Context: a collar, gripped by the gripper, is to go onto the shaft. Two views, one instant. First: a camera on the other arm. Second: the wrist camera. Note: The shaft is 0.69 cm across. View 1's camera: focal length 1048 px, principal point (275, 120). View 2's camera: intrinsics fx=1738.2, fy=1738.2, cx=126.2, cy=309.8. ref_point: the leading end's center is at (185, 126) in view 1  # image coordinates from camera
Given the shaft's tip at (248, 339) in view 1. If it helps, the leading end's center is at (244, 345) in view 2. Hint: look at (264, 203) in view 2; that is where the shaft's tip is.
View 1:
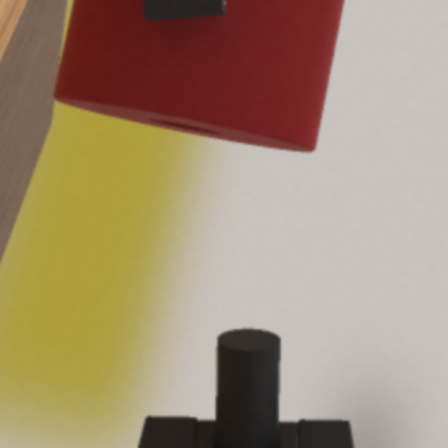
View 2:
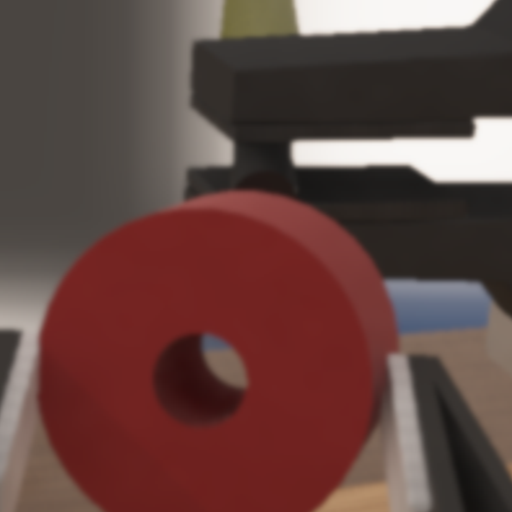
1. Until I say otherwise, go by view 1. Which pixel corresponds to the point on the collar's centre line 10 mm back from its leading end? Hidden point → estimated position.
(203, 35)
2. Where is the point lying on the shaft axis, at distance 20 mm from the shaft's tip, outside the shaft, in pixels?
(252, 157)
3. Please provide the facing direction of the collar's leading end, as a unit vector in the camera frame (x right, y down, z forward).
[-0.19, 0.98, -0.07]
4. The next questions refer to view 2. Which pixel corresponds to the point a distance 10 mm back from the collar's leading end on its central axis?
(221, 363)
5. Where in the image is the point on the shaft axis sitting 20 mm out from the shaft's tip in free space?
(265, 260)
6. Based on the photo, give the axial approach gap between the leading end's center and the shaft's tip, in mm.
22.9 mm
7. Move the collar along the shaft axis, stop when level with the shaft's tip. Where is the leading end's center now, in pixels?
(245, 270)
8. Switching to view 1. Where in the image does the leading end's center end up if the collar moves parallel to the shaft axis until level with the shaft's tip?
(182, 333)
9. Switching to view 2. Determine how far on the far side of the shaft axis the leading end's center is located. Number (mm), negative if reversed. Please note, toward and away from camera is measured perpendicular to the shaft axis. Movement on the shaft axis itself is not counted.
7.2
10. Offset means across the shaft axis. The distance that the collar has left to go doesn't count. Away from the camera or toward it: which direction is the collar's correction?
Toward the camera.
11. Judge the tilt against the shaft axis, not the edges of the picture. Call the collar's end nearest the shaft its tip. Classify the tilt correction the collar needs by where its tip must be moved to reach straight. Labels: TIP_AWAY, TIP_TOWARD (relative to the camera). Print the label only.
TIP_TOWARD
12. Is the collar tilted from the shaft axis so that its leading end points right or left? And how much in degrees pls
Right, 11°
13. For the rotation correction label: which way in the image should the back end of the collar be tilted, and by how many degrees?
Right, 11°
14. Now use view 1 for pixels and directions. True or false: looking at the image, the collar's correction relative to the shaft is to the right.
True
